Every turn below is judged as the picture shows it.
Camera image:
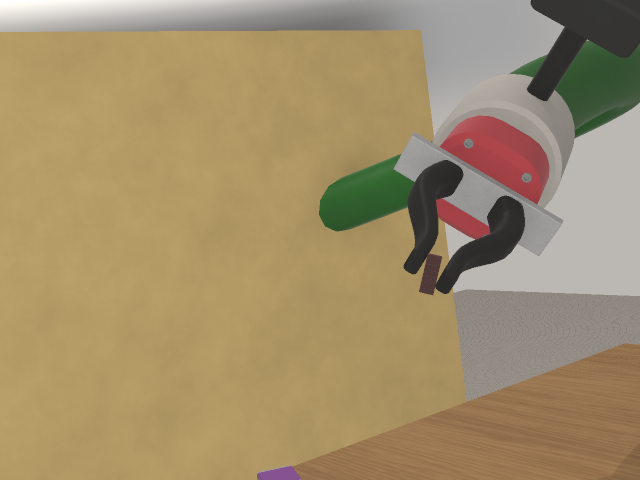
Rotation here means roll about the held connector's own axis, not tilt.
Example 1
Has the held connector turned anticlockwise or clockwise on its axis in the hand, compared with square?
Anticlockwise

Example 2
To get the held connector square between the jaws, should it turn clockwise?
Yes
